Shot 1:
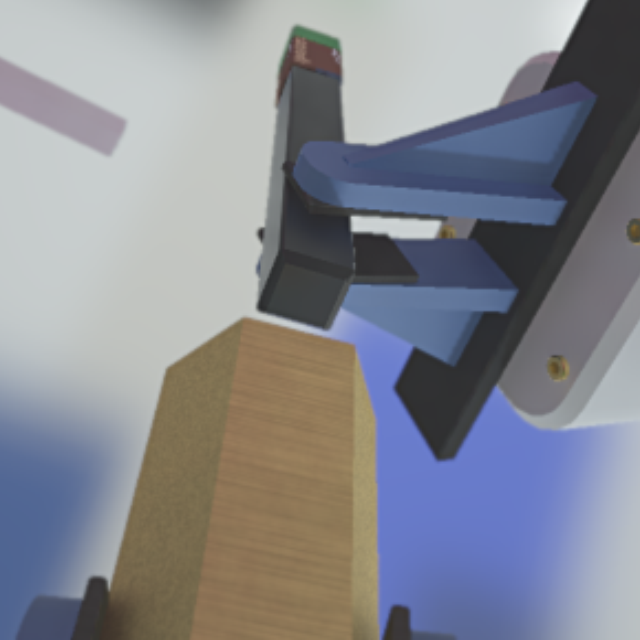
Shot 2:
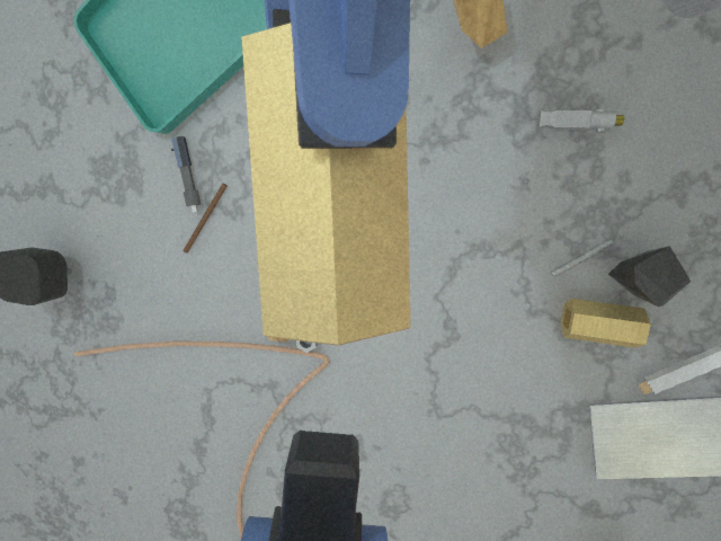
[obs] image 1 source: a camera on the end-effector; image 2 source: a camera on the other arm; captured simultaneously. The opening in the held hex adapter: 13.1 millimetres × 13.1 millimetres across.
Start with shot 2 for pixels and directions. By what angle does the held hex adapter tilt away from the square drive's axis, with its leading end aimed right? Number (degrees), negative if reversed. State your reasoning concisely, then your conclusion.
Leading end at (337, 321)
20 mm back along its center line: (332, 211)
If it were straight, that would be at (348, 212)
The difference has a component of 16.0 px left
At about 5.68 px/mm, that's 16.0 / 5.68 = 2.8 mm
Its back end leans asin(2.8 / 20) = 8° that way, so its leading end points right
So: 8

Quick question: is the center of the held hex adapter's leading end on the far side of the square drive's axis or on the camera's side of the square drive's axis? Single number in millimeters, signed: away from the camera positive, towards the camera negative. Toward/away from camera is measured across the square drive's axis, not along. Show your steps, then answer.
Shot 2: leading end at (337, 321), square drive at (325, 446)
Shot 1: leading end at (273, 392), square drive at (305, 296)
Let g be the gap along the axis, d the offset away from shot 2's camera, and s the offset to the right in shot 2
s ≈ 0.0 mm
In shot 2 it looks 21.2 mm out along the axis: 0.86 g + 0.52 d = 21.2
In shot 1 it looks -4.0 mm across the axis (right is positive): -0.95 d + 0.31 s = -4.0
Solving: g = 22.1 mm, d = 4.2 mm
So: 4.2
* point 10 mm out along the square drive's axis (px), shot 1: (304, 338)
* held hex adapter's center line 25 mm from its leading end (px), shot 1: (250, 586)
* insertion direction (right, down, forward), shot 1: [-0.02, -0.40, 0.91]
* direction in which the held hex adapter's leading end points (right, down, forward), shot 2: [0.04, 0.99, 0.14]
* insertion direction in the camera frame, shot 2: [-0.10, 0.98, 0.14]
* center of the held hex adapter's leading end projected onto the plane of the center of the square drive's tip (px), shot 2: (326, 434)
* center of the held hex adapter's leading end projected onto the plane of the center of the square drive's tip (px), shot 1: (279, 289)
